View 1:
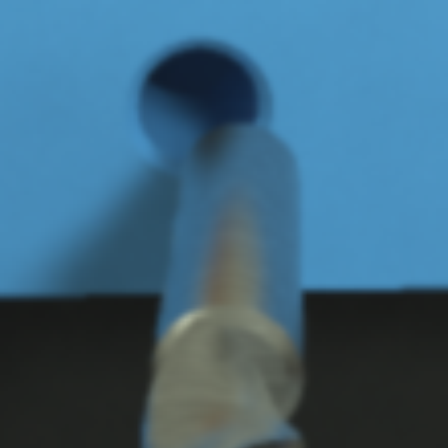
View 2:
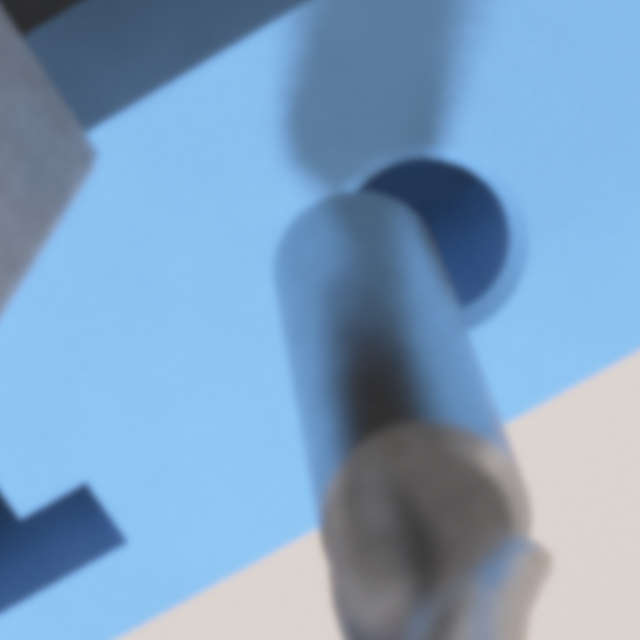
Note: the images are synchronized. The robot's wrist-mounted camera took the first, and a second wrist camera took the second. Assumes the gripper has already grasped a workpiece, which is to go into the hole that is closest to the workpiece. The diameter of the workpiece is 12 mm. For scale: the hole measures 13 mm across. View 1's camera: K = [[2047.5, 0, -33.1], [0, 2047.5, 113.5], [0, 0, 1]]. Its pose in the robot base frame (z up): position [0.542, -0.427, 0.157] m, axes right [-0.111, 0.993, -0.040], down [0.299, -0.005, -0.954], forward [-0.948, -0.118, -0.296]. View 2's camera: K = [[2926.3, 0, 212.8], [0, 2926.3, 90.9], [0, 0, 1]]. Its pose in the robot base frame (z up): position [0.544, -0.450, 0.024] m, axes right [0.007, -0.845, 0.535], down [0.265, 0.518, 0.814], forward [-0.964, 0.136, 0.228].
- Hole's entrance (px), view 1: [198, 109]
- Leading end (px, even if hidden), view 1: [240, 175]
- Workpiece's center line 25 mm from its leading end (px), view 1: [234, 267]
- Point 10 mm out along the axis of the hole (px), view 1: [204, 139]
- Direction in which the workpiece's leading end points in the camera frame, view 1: [0.15, -0.30, 0.94]
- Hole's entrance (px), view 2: [425, 244]
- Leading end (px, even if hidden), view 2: [354, 266]
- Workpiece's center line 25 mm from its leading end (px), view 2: [387, 383]
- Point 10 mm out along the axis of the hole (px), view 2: [428, 292]
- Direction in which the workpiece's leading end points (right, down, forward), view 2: [-0.04, -0.24, 0.97]
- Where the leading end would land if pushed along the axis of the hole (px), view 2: [354, 222]
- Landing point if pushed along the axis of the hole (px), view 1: [233, 147]
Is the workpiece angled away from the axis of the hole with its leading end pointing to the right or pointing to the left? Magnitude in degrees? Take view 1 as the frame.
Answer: Right, 6 degrees
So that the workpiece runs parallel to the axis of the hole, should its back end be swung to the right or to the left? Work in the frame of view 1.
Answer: Right
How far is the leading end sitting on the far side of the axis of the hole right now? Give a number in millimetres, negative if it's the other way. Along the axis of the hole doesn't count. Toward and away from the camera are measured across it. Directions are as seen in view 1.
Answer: 4.9
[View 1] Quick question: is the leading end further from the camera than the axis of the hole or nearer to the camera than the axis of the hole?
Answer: Further
